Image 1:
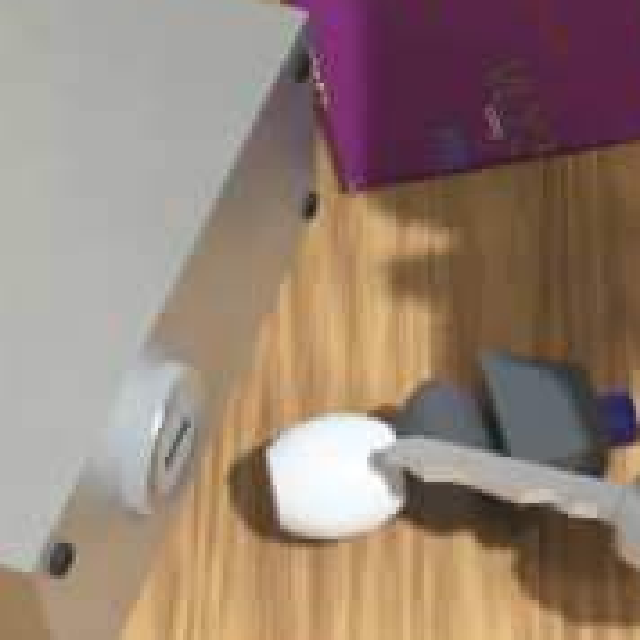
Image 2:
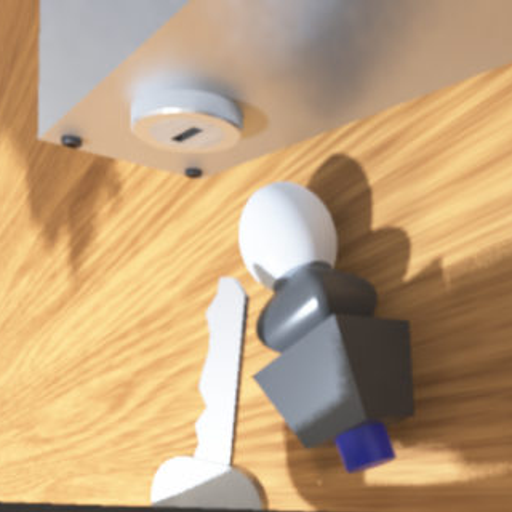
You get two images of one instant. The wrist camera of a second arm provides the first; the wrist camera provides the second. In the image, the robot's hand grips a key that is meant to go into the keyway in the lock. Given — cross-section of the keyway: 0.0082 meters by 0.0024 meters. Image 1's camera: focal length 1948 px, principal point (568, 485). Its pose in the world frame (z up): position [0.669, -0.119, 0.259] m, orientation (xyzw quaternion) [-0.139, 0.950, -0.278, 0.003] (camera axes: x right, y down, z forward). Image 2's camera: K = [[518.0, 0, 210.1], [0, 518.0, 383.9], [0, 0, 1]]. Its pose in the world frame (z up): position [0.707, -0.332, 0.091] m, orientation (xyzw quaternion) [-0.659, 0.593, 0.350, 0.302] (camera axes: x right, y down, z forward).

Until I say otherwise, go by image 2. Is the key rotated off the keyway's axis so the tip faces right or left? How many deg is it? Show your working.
Tip at (228, 278)
30 mm back along its center line: (213, 444)
If it were straight, that would be at (220, 443)
The difference has a component of 6.8 px left
At about 5.45 px/mm, that's 6.8 / 5.45 = 1.2 mm
Its rear end leans asin(1.2 / 30) = 2° that way, so its tip points right
Final answer: 2° right
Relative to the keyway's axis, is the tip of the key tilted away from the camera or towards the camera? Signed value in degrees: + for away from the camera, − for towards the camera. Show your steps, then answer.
Tip at (228, 278)
30 mm back along its center line: (213, 444)
If it were straight, that would be at (220, 443)
The difference has a component of 1.1 px towards the camera
At about 1.2 px/mm, that's 1.1 / 1.2 = 0.9 mm
Its rear end leans asin(0.9 / 30) = 2° that way, so its tip points away from the camera
Final answer: 2
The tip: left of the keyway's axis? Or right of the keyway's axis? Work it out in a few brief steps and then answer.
Tip at (228, 278), keyway at (186, 134)
Gap along the axis ≈ 26.3 mm
Pushed straight in, it lands at (237, 124)
Its miss has a component of 49.8 px right
Scale that way ≈ 5.6 px/mm
Offset = 49.8 / 5.6 = 8.9 mm
Final answer: right
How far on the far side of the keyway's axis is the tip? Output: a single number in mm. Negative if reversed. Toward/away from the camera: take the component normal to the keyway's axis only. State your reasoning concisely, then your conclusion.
Image 2: tip at (228, 278), keyway at (186, 134)
Image 1: tip at (388, 450), keyway at (176, 442)
Let g be the gap along the axis, d the offset away from image 2's camera, and s the offset to the right in image 2
s ≈ 8.9 mm
In image 2 it looks 22.6 mm out along the axis: 0.94 g + 0.34 d - 0.01 s = 22.6
In image 1 it looks -6.6 mm across the axis (down is positive): 1.0 d - 0.06 s = -6.6
Solving: g = 26.3 mm, d = -6.1 mm
Final answer: -6.1
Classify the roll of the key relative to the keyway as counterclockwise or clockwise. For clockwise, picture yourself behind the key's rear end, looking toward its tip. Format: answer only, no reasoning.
clockwise
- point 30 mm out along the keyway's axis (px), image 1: (391, 501)
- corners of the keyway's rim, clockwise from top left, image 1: (187, 413), (188, 423), (166, 472), (164, 462)
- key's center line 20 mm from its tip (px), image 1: (528, 485)
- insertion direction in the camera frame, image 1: [-0.96, -0.26, 0.08]
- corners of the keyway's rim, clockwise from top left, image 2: (169, 139), (193, 126), (204, 130), (180, 142)
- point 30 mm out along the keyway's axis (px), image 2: (179, 299)
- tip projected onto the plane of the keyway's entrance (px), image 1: (206, 401)
